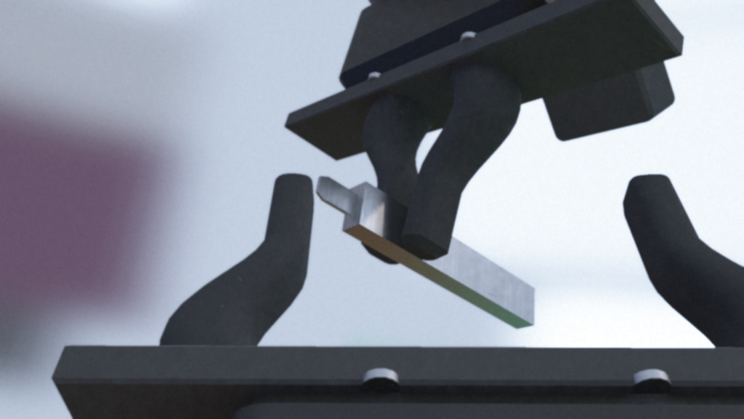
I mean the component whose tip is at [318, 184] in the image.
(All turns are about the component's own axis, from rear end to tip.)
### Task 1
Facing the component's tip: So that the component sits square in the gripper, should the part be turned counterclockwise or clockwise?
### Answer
clockwise
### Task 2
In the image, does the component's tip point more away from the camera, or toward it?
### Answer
toward
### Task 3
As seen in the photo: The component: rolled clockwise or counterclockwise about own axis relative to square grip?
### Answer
counterclockwise
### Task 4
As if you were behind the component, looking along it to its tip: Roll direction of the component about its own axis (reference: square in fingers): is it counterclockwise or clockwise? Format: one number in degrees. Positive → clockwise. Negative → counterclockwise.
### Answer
10
